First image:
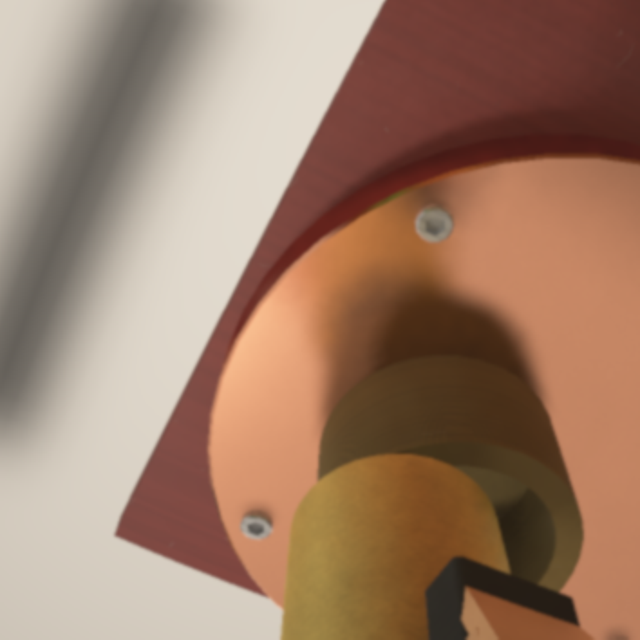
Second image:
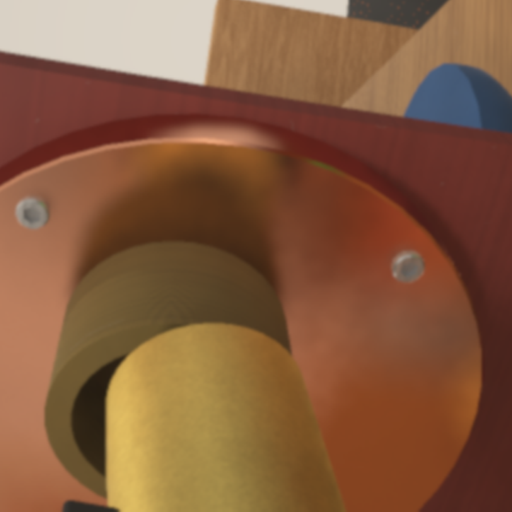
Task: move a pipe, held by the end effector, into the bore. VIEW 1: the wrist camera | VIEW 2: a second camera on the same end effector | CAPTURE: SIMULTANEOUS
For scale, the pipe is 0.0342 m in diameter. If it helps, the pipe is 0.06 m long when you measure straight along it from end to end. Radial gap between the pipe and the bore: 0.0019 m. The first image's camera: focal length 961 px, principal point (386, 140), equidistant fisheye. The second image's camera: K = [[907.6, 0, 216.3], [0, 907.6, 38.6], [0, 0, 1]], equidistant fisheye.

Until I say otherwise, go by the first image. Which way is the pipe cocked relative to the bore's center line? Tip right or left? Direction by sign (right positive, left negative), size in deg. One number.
-1

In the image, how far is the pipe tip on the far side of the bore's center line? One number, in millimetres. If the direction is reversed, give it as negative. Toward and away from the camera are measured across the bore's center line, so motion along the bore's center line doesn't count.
-10.5

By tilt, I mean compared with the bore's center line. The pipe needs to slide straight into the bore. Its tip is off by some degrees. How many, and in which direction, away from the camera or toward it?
5 degrees, away from the camera.
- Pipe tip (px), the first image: (394, 541)
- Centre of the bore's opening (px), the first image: (449, 551)
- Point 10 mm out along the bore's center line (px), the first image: (454, 588)
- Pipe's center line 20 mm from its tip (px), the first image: (400, 618)
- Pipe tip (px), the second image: (206, 404)
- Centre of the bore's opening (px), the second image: (172, 427)
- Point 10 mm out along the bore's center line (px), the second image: (171, 463)
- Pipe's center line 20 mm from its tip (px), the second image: (219, 483)
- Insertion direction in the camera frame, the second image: [-0.03, -0.28, 0.96]
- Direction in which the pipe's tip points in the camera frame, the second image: [-0.11, -0.27, 0.96]
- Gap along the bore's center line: 8.3 mm
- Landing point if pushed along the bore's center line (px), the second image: (205, 375)
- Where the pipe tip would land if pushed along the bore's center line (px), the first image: (392, 510)
